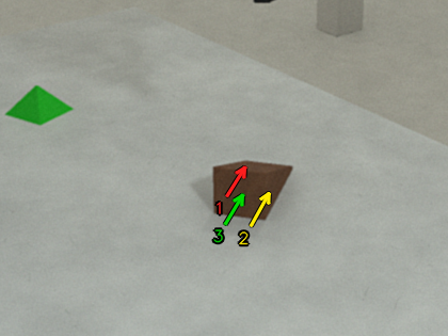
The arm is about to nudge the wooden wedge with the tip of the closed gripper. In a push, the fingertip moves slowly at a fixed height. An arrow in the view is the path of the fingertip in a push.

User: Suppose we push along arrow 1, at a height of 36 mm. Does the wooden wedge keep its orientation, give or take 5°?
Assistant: Yes.
